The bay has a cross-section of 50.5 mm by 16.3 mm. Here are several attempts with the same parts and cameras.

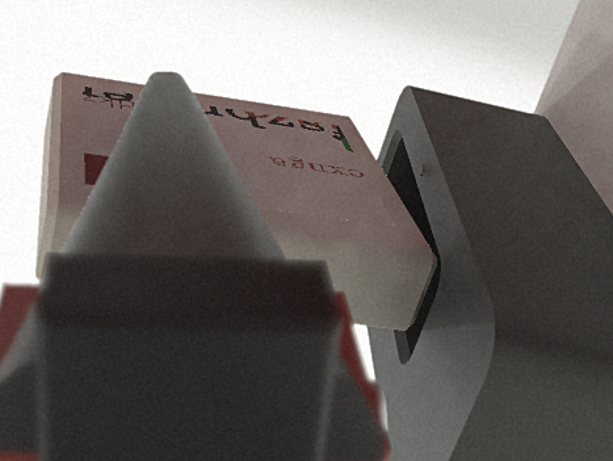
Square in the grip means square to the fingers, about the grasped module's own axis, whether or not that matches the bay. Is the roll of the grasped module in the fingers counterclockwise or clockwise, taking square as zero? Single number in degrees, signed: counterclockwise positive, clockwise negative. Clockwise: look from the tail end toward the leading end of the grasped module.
-1
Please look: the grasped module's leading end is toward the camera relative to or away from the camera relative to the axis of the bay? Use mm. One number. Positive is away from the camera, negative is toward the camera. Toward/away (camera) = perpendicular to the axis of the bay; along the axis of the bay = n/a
-1.9
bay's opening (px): (399, 233)

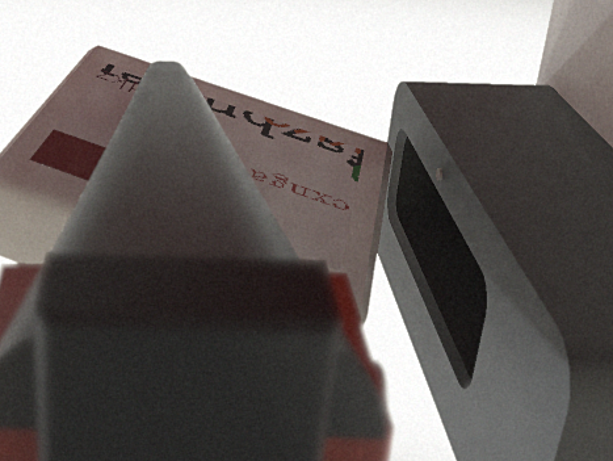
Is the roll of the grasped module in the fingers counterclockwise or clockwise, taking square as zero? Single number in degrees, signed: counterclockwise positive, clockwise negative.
-5
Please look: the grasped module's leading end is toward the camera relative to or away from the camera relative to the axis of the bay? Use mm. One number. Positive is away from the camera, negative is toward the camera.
-3.1
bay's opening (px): (428, 242)

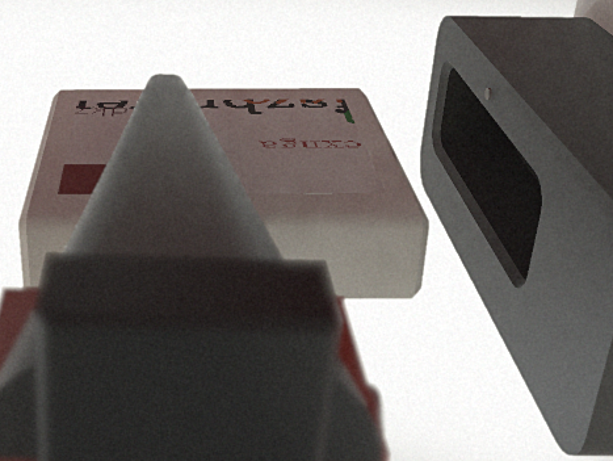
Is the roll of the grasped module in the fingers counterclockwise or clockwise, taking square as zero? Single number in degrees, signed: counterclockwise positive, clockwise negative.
0
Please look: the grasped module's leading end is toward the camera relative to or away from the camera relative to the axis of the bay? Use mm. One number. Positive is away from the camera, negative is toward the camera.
-6.4
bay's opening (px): (477, 161)

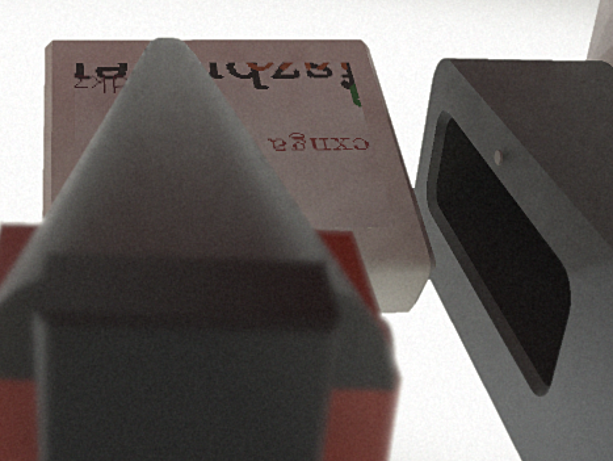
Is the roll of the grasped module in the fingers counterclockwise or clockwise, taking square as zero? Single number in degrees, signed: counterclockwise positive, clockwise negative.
-24
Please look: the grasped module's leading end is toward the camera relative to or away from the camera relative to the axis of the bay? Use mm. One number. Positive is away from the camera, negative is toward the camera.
18.4
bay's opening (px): (484, 233)

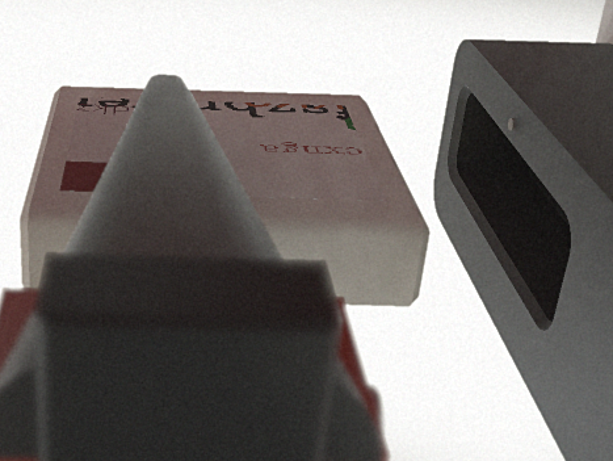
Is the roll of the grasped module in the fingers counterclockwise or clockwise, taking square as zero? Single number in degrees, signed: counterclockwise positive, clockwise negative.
0
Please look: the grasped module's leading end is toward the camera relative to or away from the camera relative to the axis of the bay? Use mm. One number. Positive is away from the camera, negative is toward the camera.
0.1
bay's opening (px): (498, 193)

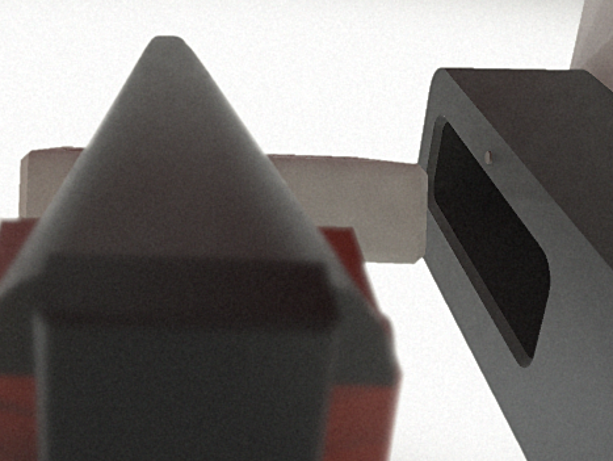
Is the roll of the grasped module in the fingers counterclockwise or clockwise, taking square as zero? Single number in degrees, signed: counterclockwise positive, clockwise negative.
25
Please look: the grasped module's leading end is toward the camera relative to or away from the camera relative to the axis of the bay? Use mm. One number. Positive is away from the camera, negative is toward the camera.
1.2
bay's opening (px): (476, 225)

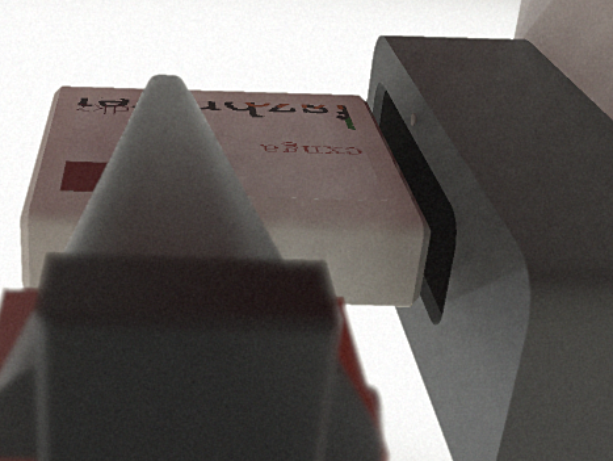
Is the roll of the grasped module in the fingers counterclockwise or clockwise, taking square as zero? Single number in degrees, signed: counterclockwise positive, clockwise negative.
0
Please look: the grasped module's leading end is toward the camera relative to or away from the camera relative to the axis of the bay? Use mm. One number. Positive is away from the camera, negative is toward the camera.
0.0
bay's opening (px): (404, 188)
